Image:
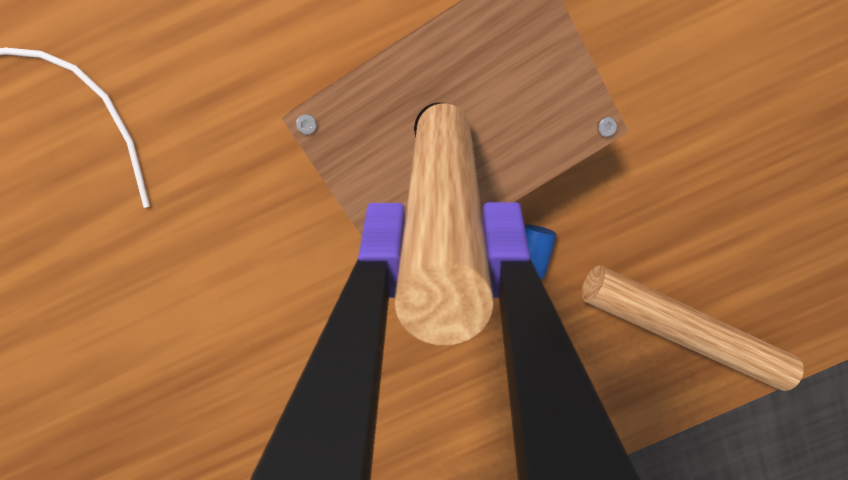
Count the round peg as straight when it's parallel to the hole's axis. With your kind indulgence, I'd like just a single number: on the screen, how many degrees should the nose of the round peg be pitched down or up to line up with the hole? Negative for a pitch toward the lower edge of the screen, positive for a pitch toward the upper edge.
-9.5°
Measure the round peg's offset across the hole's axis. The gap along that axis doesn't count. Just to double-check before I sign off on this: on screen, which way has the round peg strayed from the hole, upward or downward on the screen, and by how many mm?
Upward, 0.9 mm
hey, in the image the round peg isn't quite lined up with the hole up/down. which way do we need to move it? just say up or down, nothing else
down
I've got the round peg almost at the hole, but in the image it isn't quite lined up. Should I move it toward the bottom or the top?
bottom
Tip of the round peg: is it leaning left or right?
Right.
